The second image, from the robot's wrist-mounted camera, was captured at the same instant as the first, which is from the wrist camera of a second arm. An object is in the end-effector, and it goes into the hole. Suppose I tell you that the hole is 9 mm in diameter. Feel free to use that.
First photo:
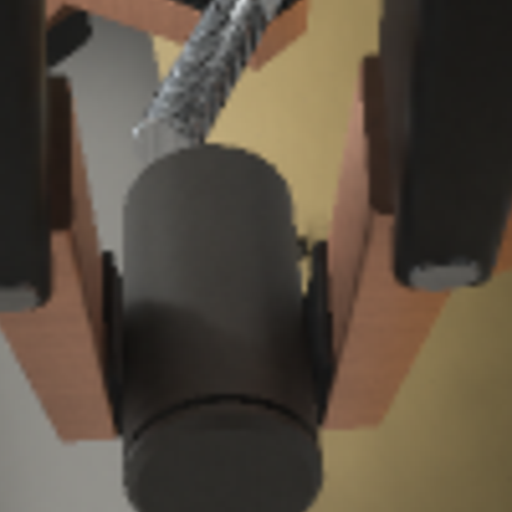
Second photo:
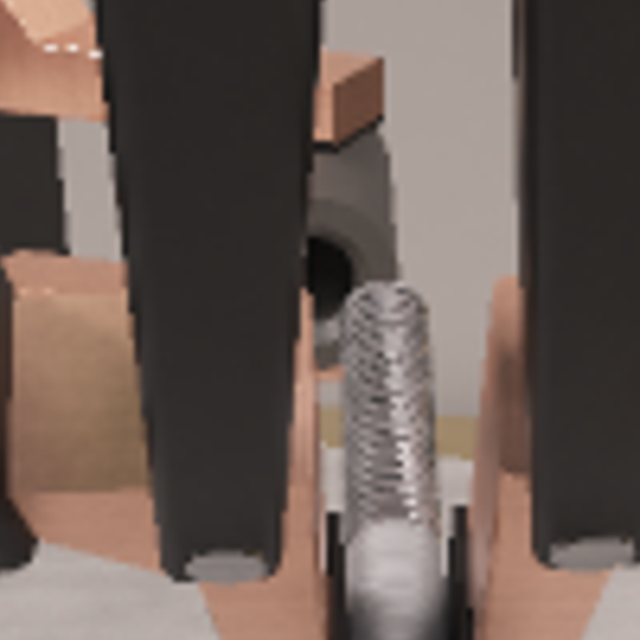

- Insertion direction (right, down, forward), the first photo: [-0.01, 0.76, -0.64]
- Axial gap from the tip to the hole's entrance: 20.9 mm
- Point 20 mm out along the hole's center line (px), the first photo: (201, 100)
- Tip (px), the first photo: (162, 148)
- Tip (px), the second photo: (384, 313)
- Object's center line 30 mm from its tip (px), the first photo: (241, 9)
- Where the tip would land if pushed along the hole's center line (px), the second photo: (379, 236)
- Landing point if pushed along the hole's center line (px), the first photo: (165, 267)
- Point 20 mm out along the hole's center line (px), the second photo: (308, 363)
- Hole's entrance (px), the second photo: (310, 286)

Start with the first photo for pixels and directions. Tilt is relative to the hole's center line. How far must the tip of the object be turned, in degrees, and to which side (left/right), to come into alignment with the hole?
20.8 degrees, right

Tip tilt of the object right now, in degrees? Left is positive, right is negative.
+20.8°

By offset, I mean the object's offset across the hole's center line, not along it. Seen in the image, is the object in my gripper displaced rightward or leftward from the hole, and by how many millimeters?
Leftward, 4.7 mm

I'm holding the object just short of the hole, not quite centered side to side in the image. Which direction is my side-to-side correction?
Rightward.

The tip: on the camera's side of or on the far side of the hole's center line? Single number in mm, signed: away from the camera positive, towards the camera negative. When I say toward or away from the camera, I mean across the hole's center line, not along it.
6.9

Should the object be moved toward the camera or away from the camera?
toward the camera
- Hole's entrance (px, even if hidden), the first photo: (208, 214)
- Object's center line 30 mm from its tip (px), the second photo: (394, 569)
